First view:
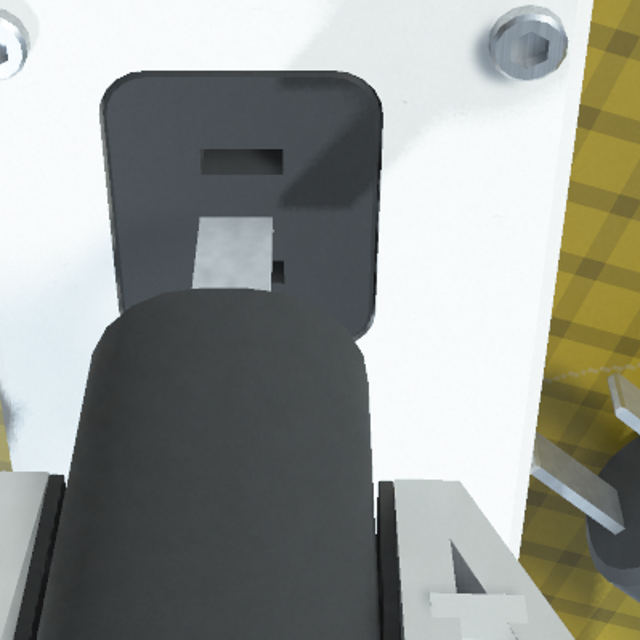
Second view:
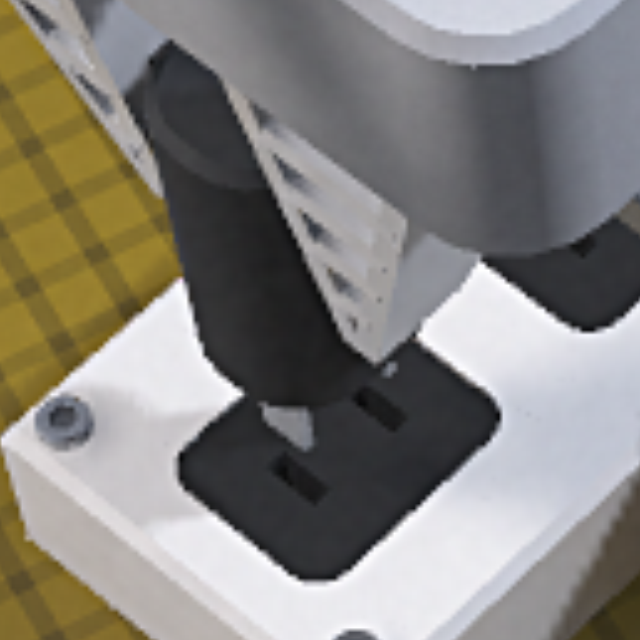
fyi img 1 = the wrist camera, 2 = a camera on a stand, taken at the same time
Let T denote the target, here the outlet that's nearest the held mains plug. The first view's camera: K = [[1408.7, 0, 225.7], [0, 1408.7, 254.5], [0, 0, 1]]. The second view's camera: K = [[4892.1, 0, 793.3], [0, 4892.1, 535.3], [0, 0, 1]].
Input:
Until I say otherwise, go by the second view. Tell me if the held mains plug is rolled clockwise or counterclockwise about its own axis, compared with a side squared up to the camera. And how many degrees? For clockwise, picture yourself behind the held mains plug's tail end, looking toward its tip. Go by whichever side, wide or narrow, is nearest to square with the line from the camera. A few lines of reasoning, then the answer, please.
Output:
Across its tip, its midline runs from (285, 437) to (374, 356)
Square to the camera, that would run from (267, 409) to (393, 384)
So it's rolled about 36° counterclockwise
Answer: 36° counterclockwise
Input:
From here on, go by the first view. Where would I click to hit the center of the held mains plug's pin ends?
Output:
(238, 279)
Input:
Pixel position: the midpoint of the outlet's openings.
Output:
(243, 218)
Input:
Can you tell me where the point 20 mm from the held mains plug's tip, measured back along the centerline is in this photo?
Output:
(227, 435)
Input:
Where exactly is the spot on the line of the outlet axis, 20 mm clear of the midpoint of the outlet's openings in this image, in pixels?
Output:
(231, 356)
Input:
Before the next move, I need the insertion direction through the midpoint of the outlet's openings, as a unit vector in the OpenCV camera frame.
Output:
[0.06, -0.60, 0.80]
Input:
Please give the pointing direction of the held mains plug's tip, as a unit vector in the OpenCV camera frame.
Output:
[0.05, -0.60, 0.80]
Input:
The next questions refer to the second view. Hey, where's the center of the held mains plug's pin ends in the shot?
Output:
(330, 396)
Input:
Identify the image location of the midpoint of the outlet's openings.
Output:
(338, 442)
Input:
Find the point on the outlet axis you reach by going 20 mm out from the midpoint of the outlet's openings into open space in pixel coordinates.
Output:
(319, 345)
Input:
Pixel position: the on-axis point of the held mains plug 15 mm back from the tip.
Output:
(315, 322)
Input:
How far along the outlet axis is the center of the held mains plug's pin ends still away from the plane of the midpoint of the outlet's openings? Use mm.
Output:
9.3 mm
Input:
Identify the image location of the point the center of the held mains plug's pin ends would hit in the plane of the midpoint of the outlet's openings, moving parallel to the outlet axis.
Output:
(338, 441)
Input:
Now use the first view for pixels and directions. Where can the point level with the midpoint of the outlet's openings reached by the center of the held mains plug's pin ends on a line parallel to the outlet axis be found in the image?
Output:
(243, 219)
